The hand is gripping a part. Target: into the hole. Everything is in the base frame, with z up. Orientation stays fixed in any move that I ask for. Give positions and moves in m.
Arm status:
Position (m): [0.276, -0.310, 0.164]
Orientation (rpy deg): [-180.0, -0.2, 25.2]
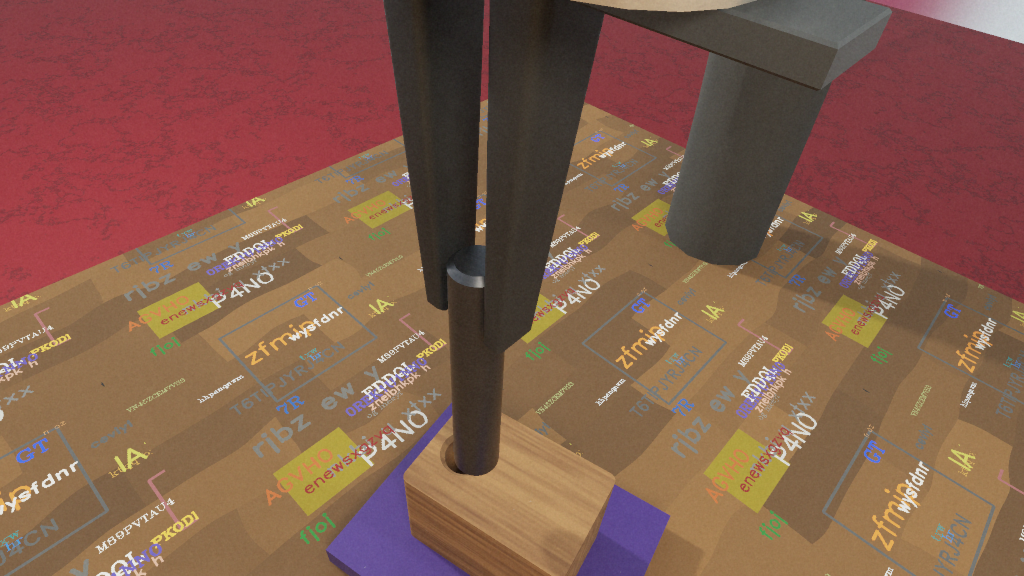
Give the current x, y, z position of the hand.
[0.276, -0.310, 0.164]
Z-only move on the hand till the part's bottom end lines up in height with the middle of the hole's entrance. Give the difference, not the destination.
[0.000, 0.000, -0.023]
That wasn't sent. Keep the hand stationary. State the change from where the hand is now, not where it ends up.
[0.000, 0.000, 0.000]
